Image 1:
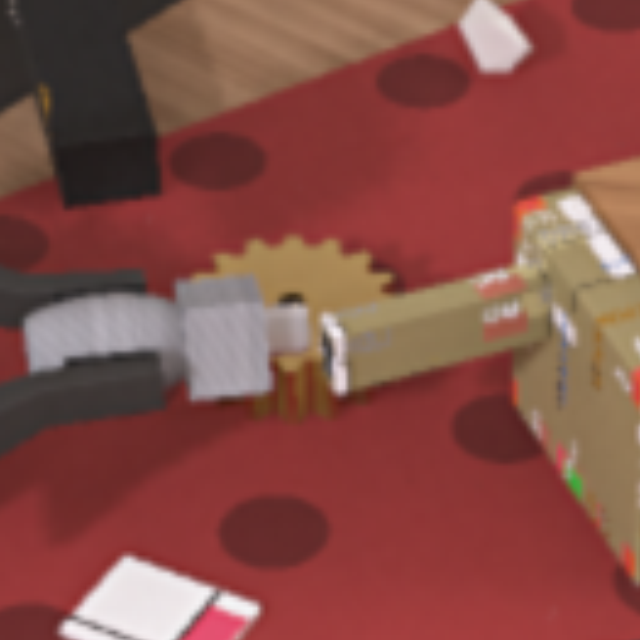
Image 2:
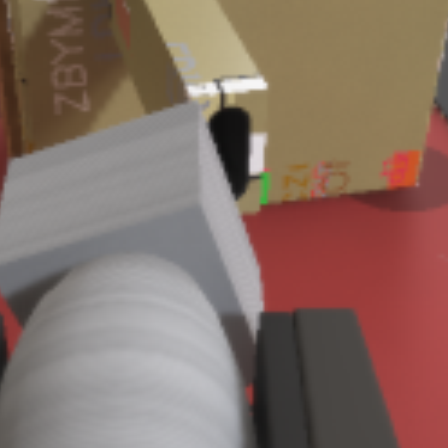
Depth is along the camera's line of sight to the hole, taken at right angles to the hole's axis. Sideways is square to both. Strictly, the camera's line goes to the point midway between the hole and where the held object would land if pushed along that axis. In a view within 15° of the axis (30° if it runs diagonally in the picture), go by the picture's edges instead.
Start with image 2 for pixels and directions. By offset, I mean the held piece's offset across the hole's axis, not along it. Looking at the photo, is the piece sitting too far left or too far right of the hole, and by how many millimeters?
Too far left, 8 mm
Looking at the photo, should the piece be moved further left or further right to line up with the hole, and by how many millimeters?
Further right, 8 mm
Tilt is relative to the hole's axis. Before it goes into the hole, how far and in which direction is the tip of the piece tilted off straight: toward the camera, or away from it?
5° away from the camera
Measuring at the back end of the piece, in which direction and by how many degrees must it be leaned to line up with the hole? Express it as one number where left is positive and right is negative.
-12°
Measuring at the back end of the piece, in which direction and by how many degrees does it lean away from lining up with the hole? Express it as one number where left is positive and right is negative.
+12°
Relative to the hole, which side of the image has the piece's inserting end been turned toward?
Right
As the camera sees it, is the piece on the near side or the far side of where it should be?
the near side
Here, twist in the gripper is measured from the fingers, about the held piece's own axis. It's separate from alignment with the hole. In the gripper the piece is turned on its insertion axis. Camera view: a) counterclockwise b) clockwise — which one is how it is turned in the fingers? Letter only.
a
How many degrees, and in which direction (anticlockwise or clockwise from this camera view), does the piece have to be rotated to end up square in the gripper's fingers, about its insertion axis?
19°, clockwise
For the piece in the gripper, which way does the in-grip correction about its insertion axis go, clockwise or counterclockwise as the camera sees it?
clockwise
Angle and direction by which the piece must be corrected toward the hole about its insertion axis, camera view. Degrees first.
19° clockwise
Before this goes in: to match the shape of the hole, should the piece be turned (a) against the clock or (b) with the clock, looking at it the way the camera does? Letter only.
b
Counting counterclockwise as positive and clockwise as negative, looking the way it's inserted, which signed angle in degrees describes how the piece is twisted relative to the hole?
19°
